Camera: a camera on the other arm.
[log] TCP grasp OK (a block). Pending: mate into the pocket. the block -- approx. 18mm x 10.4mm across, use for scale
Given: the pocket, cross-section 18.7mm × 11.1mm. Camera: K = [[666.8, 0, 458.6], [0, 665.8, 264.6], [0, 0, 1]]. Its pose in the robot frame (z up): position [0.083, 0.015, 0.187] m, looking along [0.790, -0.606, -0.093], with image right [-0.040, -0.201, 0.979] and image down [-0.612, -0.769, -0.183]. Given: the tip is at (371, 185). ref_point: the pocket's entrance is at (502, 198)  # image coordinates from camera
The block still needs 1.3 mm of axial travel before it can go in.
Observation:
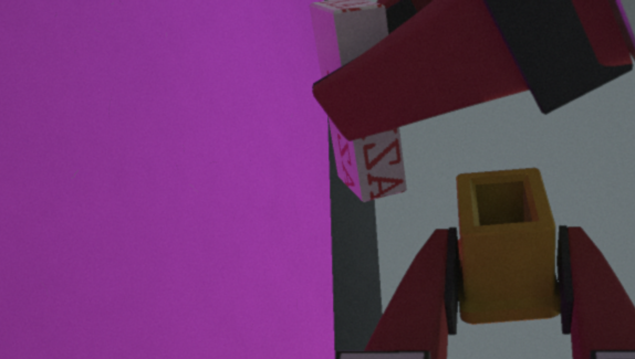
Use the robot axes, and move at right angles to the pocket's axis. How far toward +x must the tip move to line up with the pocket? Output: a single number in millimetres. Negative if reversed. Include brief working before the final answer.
Move to the right ≈ 28.8 mm, along [0.04, -0.13, 0.99]
Move further from the camera ≈ -10.0 mm, along [1.00, -0.04, -0.05]
x: 28.8 × 0.04 + -10.0 × 1.0 = -8.8 mm
So: -8.8
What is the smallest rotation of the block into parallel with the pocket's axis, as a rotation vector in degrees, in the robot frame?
[0, -1, 7]
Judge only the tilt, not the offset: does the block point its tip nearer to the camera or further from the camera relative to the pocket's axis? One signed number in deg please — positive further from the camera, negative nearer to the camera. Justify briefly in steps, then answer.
Tip at (371, 185)
30 mm back along its center line: (352, 50)
If it were straight, that would be at (349, 55)
The difference has a component of 5.5 px further from the camera
At about 1.54 px/mm, that's 5.5 / 1.54 = 3.6 mm
Its tail end leans asin(3.6 / 30) = 7° that way, so its tip points nearer to the camera
So: -7
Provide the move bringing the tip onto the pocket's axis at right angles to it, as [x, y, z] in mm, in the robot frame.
[-8.7, -3.4, 29.0]
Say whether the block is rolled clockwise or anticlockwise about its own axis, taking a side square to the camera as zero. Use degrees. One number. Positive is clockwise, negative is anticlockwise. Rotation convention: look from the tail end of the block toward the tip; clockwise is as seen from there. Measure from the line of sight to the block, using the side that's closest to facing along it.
-16
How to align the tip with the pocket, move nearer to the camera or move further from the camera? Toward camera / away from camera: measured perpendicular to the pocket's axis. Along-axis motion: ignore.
Nearer
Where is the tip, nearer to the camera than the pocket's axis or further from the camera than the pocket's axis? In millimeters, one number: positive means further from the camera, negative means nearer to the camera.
10.0
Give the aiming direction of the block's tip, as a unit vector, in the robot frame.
[-0.16, -0.98, -0.13]
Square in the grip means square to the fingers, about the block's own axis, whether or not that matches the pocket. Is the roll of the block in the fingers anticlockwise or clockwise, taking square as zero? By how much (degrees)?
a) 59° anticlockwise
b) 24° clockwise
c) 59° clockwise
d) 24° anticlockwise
d
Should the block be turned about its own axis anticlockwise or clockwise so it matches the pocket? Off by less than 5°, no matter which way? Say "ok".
Clockwise
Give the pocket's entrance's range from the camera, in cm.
14.7 cm
